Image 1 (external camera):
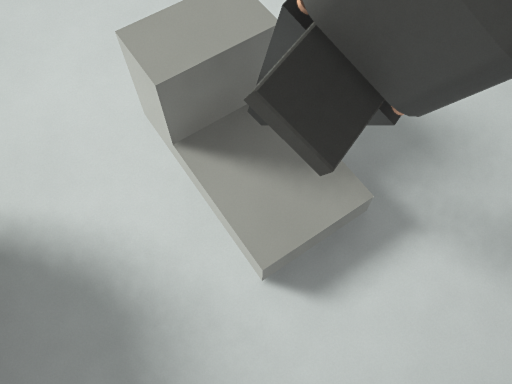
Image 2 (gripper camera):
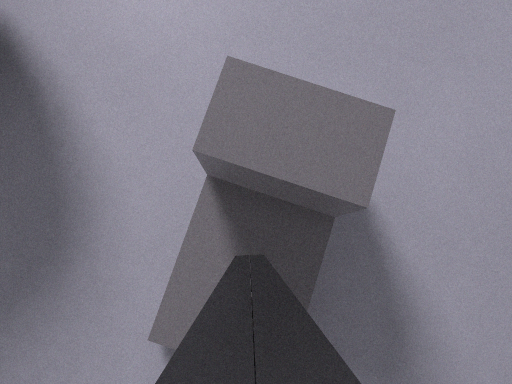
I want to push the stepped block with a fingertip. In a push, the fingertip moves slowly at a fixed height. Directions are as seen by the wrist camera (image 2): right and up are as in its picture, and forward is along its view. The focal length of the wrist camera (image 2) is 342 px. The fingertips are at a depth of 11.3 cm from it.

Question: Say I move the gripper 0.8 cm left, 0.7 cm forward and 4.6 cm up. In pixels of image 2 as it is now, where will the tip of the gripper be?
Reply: (226, 127)

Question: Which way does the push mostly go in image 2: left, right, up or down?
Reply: up

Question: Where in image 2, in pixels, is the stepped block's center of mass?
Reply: (270, 198)

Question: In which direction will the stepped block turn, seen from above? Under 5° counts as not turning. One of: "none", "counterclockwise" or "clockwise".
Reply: clockwise
